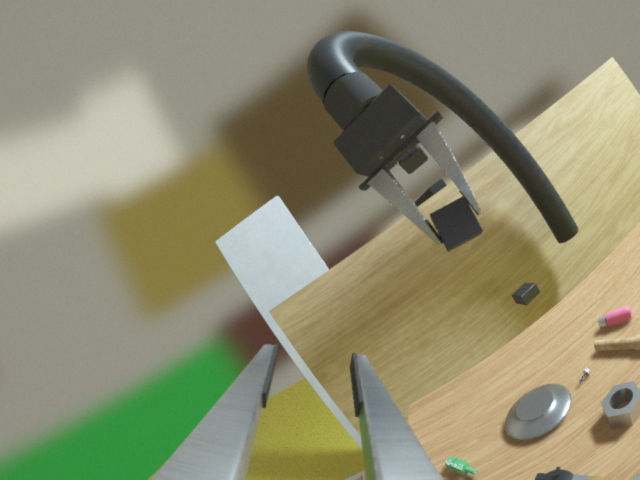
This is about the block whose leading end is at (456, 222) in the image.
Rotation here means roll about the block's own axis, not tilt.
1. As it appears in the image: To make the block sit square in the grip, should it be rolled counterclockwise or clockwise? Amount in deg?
Counterclockwise, 8°
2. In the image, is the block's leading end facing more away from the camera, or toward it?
Toward
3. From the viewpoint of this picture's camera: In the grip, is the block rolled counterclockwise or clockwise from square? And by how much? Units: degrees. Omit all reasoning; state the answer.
Clockwise, 8°
